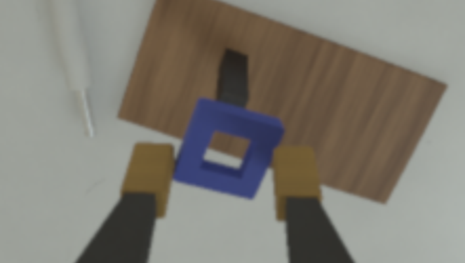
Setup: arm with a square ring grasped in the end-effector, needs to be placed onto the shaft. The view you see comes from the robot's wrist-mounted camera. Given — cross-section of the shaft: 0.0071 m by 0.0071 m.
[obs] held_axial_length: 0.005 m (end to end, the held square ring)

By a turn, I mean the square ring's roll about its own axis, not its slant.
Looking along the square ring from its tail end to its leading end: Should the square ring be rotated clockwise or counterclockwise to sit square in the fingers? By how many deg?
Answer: 19 degrees counterclockwise

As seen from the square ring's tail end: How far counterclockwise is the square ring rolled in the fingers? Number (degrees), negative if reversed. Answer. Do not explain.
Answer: -19

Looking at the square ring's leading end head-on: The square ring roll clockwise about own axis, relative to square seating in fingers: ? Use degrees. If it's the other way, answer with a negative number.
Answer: -19
